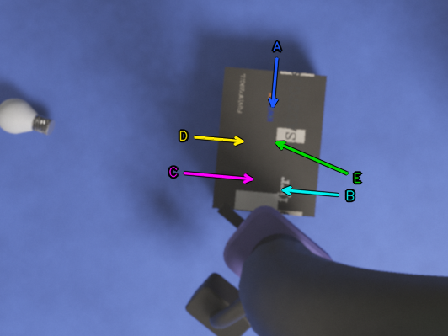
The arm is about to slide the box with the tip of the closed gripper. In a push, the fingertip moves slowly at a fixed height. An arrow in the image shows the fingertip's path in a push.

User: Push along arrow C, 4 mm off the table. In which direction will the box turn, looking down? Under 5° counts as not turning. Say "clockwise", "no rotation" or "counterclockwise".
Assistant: counterclockwise
